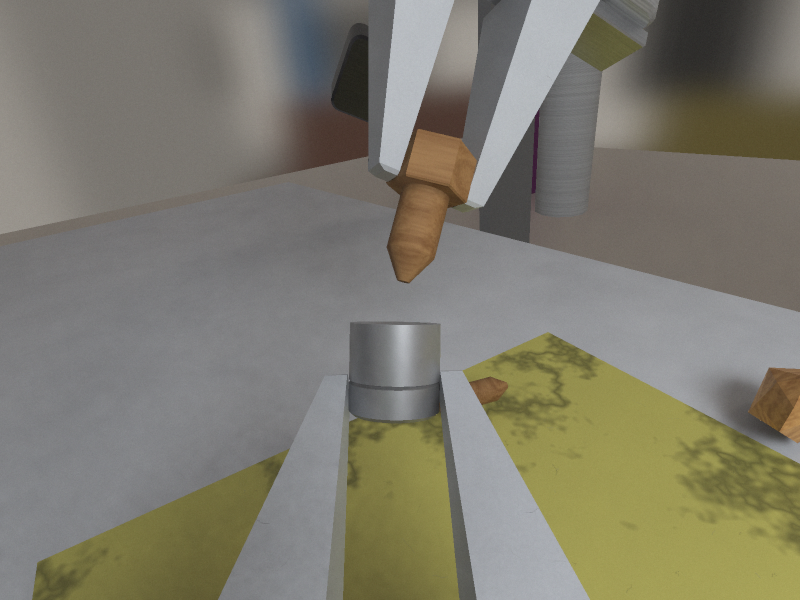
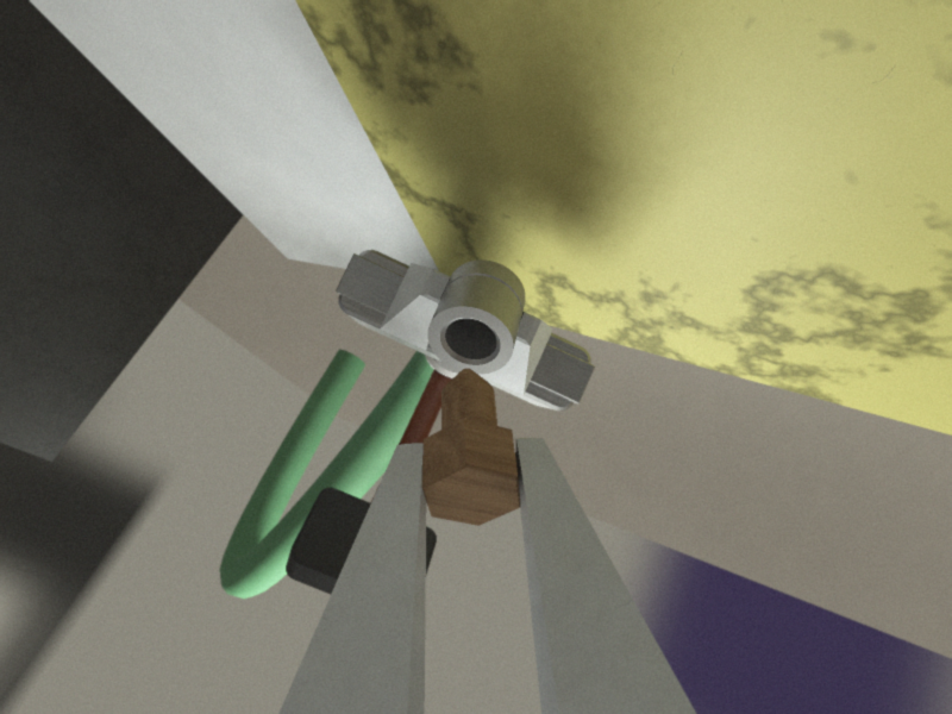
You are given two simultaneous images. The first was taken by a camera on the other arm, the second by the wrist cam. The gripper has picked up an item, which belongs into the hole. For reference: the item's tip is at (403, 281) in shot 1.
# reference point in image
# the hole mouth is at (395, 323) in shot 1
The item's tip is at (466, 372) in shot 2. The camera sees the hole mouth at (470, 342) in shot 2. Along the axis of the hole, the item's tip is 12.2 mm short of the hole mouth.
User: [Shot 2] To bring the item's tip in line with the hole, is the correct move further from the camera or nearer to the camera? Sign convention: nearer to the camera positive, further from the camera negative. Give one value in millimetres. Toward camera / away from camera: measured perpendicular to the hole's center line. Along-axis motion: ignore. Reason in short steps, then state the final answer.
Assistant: Shot 2: tip at (466, 372), hole at (470, 342)
Shot 1: tip at (403, 281), hole at (395, 323)
Let g be the gap along the axis, d the offset away from shot 2's camera, and s the offset to the right in shot 2
s ≈ 2.0 mm
In shot 2 it looks 8.6 mm out along the axis: 0.67 g + 0.74 d - 0.01 s = 8.6
In shot 1 it looks 12.2 mm out along the axis: 1.0 g - 0.04 d = 12.2
Solving: g = 12.2 mm, d = 0.6 mm
=> 0.6
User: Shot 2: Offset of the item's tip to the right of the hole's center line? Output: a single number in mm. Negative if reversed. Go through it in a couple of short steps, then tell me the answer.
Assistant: Tip at (466, 372), hole at (470, 342)
Gap along the axis ≈ 12.2 mm
Pushed straight in, it lands at (475, 345)
Its miss has a component of 6.6 px to the right
Scale that way ≈ 3.3 px/mm
Offset = 6.6 / 3.3 = 2.0 mm
=> 2.0
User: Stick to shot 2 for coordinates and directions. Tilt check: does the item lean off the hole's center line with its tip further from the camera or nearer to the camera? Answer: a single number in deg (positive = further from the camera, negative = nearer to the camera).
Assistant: 4
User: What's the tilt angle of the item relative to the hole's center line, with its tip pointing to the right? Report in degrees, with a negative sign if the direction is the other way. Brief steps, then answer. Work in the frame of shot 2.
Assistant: Tip at (466, 372)
30 mm back along its center line: (470, 457)
If it were straight, that would be at (440, 455)
The difference has a component of 29.7 px to the right
At about 4.06 px/mm, that's 29.7 / 4.06 = 7.3 mm
Its tail end leans asin(7.3 / 30) = 14° that way, so its tip points to the left
=> -14
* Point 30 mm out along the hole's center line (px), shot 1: (397, 221)
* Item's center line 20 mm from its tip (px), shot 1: (419, 217)
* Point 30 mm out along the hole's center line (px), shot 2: (445, 415)
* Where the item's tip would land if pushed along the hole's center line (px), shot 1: (402, 323)
